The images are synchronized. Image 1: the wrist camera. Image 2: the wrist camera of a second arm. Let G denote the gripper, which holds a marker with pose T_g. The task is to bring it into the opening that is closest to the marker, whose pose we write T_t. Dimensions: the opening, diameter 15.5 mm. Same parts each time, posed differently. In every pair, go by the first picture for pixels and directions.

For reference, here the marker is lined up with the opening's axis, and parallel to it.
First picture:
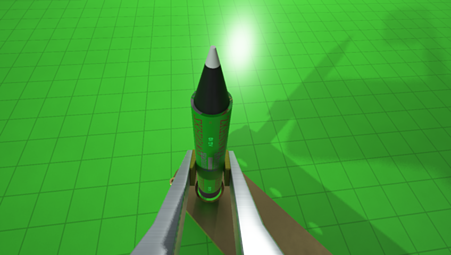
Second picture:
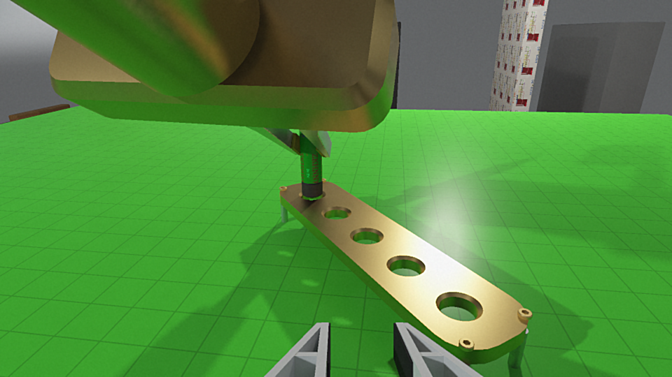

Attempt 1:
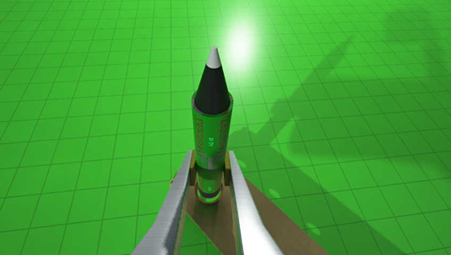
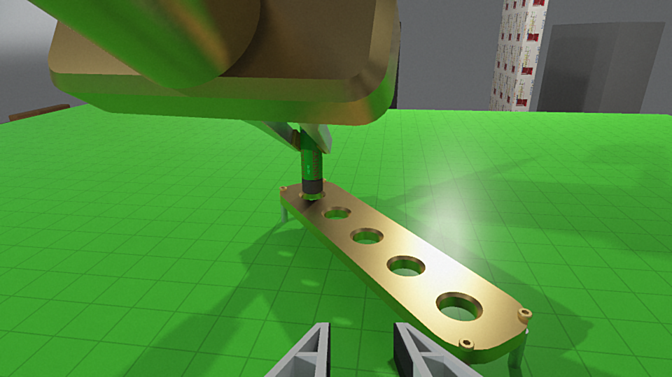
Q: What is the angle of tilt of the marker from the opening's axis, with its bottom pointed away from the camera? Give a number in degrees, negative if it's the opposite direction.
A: 0
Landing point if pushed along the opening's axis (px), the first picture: (209, 189)
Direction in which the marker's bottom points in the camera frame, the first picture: [-0.06, 0.59, 0.81]

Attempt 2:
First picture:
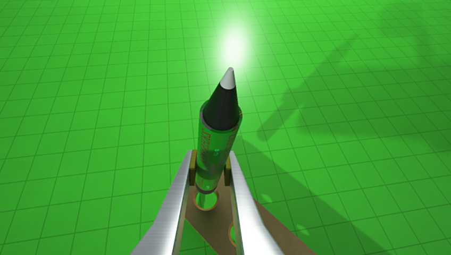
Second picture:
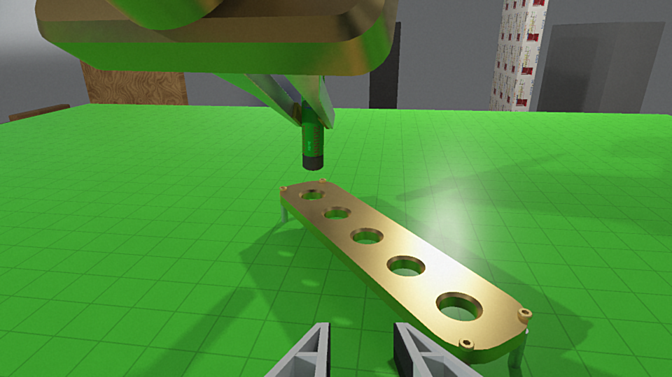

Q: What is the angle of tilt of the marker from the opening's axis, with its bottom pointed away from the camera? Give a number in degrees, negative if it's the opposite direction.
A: +6
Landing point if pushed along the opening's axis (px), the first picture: (206, 193)
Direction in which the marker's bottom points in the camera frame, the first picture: [-0.11, 0.51, 0.85]
